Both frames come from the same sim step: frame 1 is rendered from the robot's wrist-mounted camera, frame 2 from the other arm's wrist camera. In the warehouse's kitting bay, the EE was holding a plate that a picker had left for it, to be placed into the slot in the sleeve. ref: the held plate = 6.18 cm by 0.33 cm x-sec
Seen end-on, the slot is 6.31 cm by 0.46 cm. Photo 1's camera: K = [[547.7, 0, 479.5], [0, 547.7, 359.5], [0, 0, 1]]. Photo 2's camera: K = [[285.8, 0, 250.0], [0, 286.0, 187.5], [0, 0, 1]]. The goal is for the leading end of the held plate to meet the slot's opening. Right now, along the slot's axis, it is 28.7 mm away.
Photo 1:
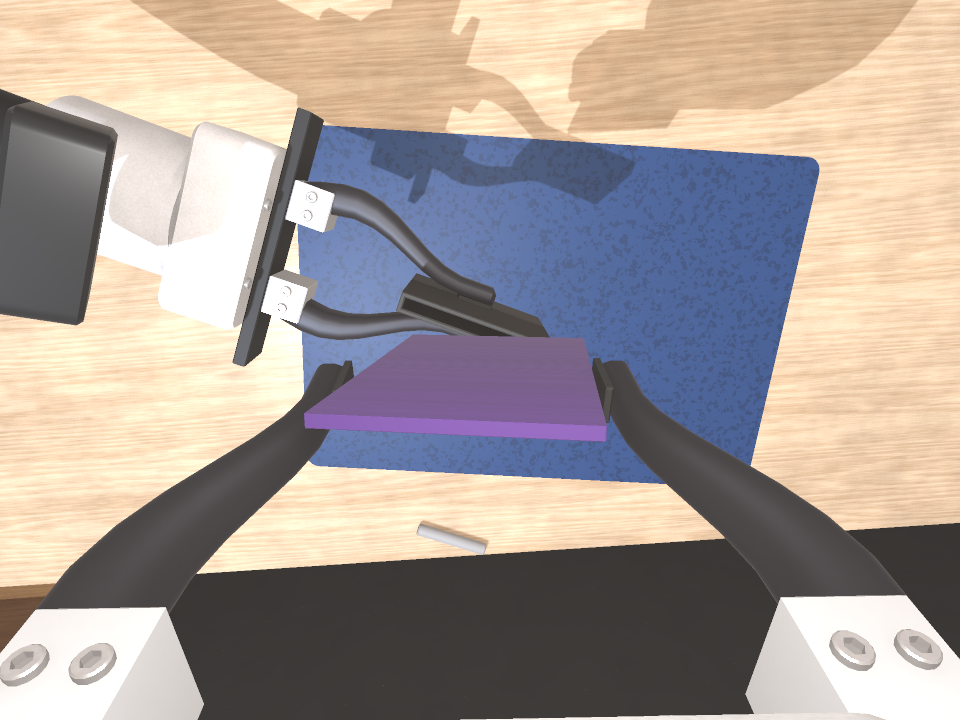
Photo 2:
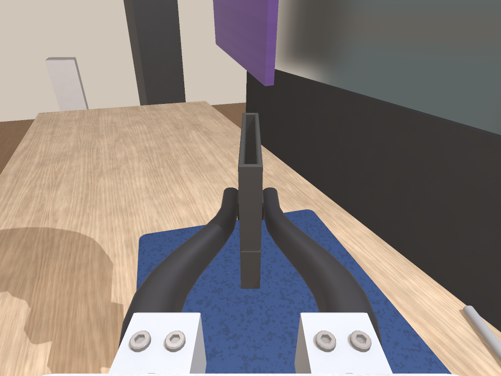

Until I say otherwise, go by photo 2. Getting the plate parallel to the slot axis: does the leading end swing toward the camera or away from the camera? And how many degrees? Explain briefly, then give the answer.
If it were straight, the plate would be seen about 84° from end-on
It's seen about 75° from end-on
Its back end leans 84 - 75 = 9° toward the camera, so its leading end points away from the camera
=> Toward, 9°

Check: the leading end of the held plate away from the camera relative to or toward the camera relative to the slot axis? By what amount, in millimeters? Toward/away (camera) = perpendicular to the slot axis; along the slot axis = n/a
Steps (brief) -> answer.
Photo 2: leading end at (239, 61), slot at (250, 133)
Photo 1: leading end at (496, 340), slot at (476, 329)
Let g be the gap along the axis, d the offset away from photo 2's camera, and s the offset to the right in photo 2
s ≈ -4.5 mm
In photo 2 it looks 29.1 mm out along the axis: 0.94 g + 0.33 d + 0.01 s = 29.1
In photo 1 it looks 7.2 mm across the axis (right is positive): 0.93 d - 0.36 s = 7.2
Solving: g = 28.9 mm, d = 6.0 mm
=> Away, 6.0 mm

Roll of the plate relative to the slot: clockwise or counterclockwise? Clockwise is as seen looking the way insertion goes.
Counterclockwise
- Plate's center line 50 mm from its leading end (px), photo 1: (477, 375)
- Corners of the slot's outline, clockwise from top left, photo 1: (405, 297), (549, 349), (545, 359), (401, 308)
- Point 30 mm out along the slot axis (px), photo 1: (477, 347)
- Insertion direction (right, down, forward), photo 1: [-0.02, -0.28, 0.96]
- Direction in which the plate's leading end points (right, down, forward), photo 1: [0.13, -0.23, 0.96]
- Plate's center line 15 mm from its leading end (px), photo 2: (238, 19)
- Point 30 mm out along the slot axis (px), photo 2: (250, 59)
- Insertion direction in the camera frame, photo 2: [0.00, 0.87, 0.50]
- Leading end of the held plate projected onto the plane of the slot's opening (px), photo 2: (240, 128)
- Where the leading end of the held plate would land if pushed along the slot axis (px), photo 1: (493, 323)

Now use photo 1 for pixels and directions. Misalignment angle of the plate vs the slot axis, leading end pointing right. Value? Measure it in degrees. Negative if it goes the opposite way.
9
